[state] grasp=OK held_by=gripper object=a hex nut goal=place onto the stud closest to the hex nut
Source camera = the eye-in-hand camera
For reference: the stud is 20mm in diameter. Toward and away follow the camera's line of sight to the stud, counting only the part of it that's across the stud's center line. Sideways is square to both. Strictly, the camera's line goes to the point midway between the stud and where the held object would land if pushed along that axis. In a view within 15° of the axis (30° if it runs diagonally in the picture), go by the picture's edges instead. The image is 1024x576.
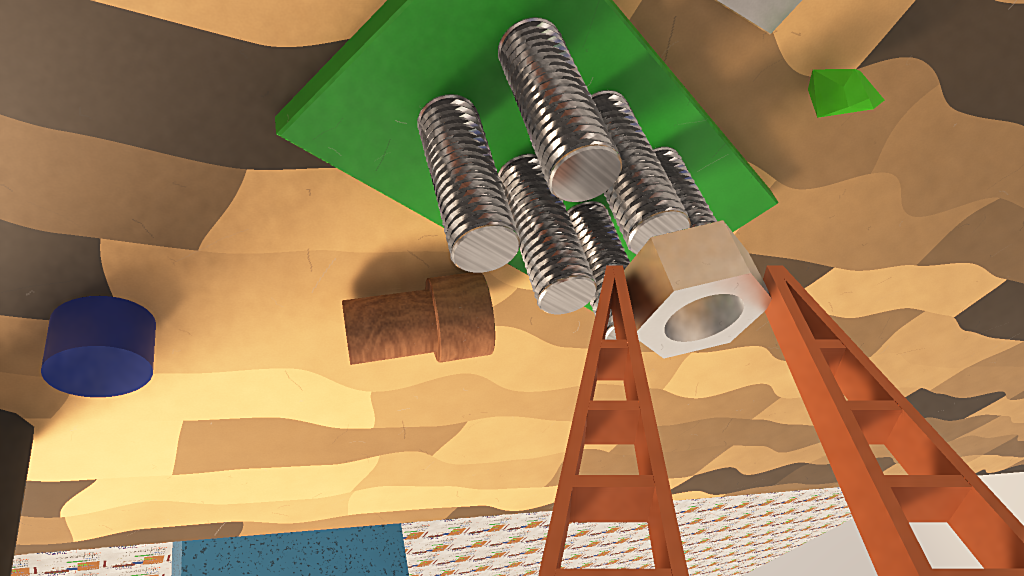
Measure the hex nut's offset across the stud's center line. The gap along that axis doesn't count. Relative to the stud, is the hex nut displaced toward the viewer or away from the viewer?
Toward the viewer
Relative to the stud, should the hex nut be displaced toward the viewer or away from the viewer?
Away from the viewer
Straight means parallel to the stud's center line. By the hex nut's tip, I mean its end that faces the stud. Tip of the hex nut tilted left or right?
Right
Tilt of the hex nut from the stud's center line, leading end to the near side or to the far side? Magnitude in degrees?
Far side, 1°
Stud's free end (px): (659, 235)
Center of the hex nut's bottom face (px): (680, 266)
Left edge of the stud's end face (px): (631, 249)
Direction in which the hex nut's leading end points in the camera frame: [-0.21, -0.79, 0.58]
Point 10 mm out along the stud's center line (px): (672, 261)
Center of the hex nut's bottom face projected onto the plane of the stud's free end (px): (654, 214)
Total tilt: 2°
